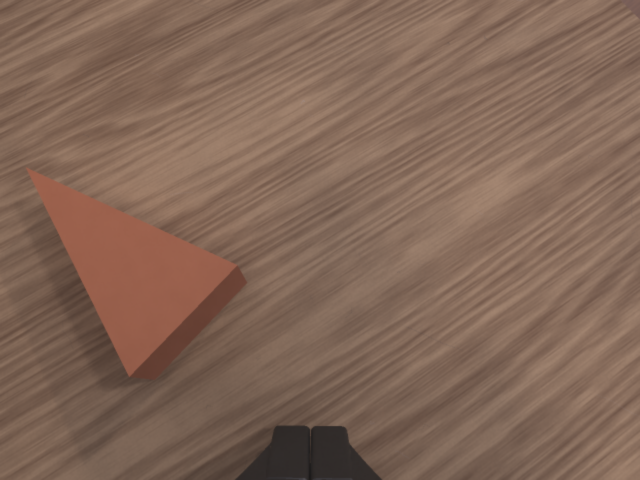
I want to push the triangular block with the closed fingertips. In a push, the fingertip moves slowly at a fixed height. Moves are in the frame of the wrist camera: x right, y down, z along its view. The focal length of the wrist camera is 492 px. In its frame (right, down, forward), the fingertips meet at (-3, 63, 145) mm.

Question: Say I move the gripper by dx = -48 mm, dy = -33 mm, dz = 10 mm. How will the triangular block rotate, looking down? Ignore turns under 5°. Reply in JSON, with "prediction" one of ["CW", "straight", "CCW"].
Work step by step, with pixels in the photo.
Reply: The push goes from (310, 453) to (157, 335).
In the photo, it goes mostly left.
The center of mass is at (141, 274). Projected to the push's height, it's at (149, 280).
The push's line passes below the center of mass.
Pushing left, below the center of mass, turns it clockwise.
Answer: {"prediction": "CW"}
